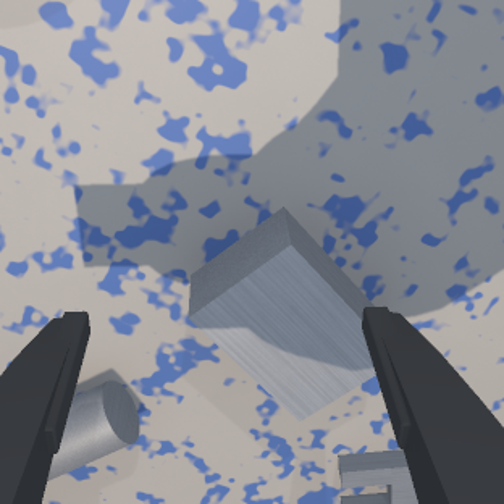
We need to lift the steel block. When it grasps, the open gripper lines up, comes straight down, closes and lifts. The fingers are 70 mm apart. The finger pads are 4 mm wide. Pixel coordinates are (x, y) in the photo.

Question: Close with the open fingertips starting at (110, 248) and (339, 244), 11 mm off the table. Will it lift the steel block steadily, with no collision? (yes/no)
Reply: no
